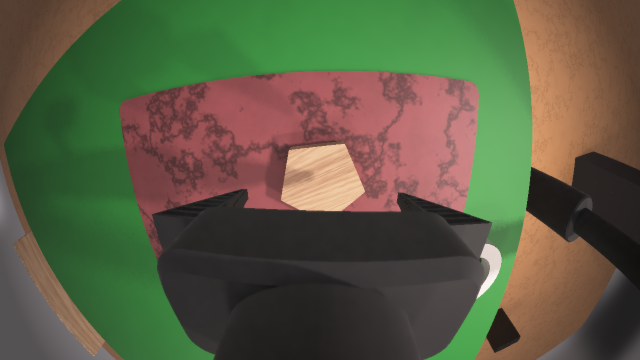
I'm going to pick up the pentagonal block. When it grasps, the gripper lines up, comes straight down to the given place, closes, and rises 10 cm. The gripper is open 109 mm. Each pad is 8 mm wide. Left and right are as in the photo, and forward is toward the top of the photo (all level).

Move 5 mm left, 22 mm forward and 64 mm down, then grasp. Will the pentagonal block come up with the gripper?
Yes

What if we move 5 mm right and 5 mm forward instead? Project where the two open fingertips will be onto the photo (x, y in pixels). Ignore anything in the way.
(253, 187) and (404, 191)

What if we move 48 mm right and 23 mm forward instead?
(313, 163) and (458, 168)
